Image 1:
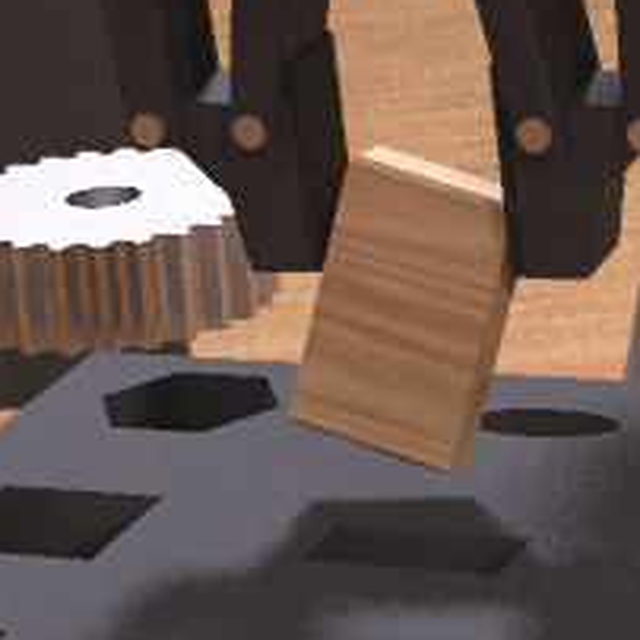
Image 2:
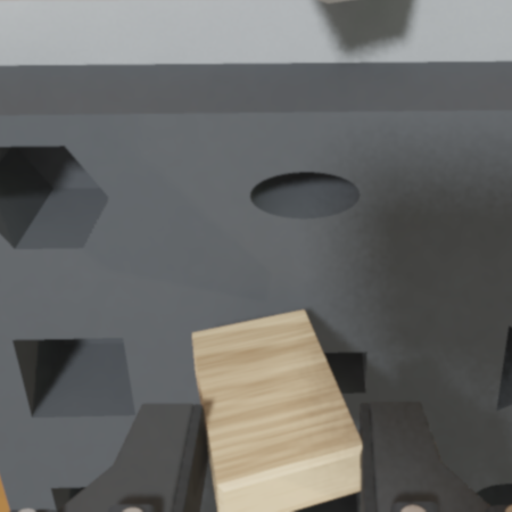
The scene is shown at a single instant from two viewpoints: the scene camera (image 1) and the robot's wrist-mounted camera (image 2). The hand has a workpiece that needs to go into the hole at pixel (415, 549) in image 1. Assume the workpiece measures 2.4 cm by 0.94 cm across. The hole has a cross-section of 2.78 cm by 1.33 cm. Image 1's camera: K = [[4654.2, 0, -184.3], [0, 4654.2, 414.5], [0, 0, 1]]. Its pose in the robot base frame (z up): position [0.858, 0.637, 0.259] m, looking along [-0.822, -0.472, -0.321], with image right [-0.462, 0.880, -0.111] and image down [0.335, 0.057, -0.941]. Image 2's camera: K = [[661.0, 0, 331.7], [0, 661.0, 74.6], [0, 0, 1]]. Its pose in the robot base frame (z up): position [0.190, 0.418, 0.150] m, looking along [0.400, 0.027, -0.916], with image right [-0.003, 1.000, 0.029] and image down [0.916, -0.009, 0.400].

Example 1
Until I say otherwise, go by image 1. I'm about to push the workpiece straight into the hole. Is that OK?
Not yet. Tilt the workpiece's back end 17° left, pivoting on its leading end. Move the workpiece 3.9 mm right and 22.5 mm towards the camera. Then slide it straight in.
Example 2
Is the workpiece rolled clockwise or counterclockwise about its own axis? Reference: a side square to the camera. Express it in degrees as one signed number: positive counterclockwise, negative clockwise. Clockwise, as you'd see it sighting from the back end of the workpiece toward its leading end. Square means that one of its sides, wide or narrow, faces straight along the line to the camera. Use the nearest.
-17
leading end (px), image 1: x=378, y=441
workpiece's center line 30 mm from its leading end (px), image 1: x=429, y=237
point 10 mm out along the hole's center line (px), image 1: x=410, y=479
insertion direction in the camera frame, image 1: [0.11, 0.94, 0.32]
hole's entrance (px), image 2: x=307, y=374
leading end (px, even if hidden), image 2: x=249, y=337
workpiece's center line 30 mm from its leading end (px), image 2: x=281, y=447
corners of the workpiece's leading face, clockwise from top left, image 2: x=196, y=333, x=299, y=311, x=300, y=341, x=198, y=363
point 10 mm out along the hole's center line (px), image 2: x=307, y=410
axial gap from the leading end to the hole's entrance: 7.5 mm
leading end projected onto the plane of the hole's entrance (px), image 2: x=252, y=311
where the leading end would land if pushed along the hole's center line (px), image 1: x=382, y=492
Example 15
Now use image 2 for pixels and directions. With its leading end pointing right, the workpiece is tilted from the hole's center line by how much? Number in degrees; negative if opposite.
-15
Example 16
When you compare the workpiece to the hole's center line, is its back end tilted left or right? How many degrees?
right, 15°
